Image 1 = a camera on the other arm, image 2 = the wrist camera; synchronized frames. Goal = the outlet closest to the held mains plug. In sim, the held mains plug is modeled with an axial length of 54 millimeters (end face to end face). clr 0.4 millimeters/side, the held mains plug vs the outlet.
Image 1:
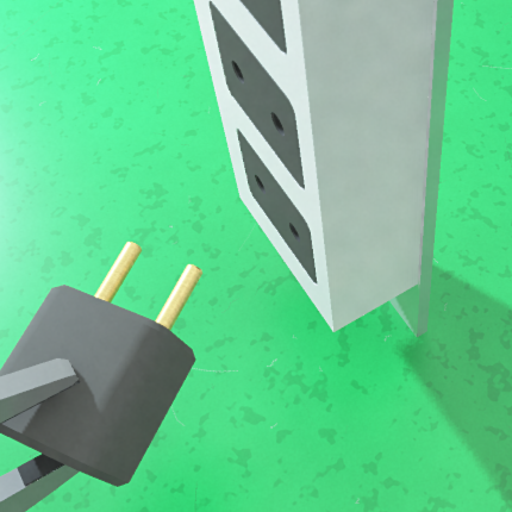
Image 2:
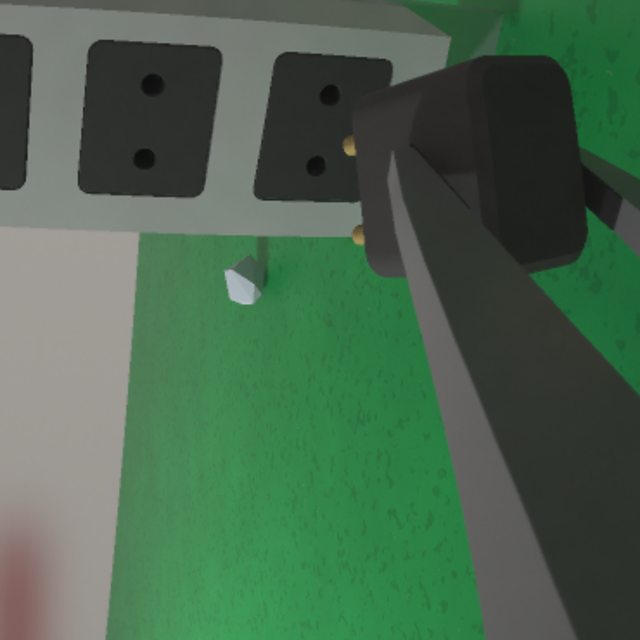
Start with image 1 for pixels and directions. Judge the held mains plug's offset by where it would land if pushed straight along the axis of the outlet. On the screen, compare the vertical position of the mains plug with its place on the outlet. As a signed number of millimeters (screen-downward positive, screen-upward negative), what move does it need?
+2.0 mm
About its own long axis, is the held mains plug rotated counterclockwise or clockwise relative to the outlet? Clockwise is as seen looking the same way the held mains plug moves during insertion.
counterclockwise
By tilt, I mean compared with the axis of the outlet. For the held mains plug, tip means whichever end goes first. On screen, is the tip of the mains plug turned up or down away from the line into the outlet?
up
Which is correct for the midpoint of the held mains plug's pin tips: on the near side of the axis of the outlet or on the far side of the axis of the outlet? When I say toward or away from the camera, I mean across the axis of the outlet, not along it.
near side
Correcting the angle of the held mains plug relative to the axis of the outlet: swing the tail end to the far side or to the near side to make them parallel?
far side
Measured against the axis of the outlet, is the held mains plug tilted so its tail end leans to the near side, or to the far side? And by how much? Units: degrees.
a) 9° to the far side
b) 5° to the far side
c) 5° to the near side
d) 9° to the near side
d
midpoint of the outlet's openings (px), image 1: (277, 208)
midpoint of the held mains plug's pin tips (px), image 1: (165, 256)
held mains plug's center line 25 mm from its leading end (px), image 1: (114, 343)
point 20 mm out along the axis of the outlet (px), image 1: (210, 241)
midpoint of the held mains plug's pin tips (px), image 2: (354, 190)
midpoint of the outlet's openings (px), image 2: (323, 131)
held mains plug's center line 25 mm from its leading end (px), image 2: (428, 179)
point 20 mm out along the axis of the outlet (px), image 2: (350, 166)
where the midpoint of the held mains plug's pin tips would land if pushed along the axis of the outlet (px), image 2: (311, 130)
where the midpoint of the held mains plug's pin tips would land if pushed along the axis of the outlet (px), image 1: (275, 200)
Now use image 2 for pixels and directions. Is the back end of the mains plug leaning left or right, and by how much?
Right, 13°
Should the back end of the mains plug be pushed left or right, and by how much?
Left, 13°
